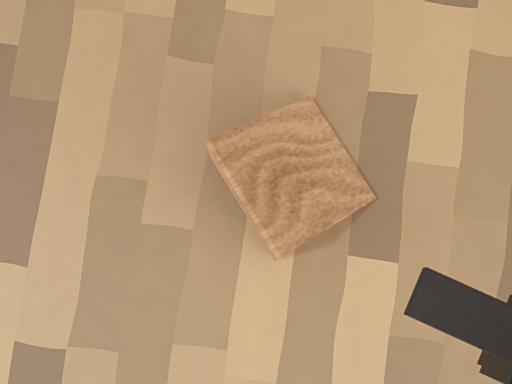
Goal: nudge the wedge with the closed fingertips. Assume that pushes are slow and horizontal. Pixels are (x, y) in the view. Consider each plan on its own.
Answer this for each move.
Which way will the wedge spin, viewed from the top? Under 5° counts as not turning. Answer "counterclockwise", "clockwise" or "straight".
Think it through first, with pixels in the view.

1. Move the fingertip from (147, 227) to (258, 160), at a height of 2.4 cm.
Center of mass: (279, 183)
Looking along the push, its line passes 1.3 cm left of the center of mass.
Pushing on the left turns it clockwise.
Answer: clockwise

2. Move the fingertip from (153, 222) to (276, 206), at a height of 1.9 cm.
Center of mass: (279, 183)
Looking along the push, its line passes 1.1 cm right of the center of mass.
Pushing on the right turns it counterclockwise.
Answer: counterclockwise

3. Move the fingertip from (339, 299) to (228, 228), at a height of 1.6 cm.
Center of mass: (279, 183)
Looking along the push, its line passes 3.0 cm left of the center of mass.
Pushing on the left turns it clockwise.
Answer: clockwise

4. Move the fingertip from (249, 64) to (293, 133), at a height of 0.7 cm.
Center of mass: (279, 183)
Looking along the push, its line passes 1.9 cm left of the center of mass.
Pushing on the left turns it clockwise.
Answer: clockwise

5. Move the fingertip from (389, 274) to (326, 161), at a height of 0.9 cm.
Center of mass: (279, 183)
Looking along the push, its line passes 2.5 cm right of the center of mass.
Pushing on the right turns it counterclockwise.
Answer: counterclockwise

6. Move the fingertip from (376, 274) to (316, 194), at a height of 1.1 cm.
Center of mass: (279, 183)
Looking along the push, its line passes 1.1 cm right of the center of mass.
Pushing on the right turns it counterclockwise.
Answer: counterclockwise
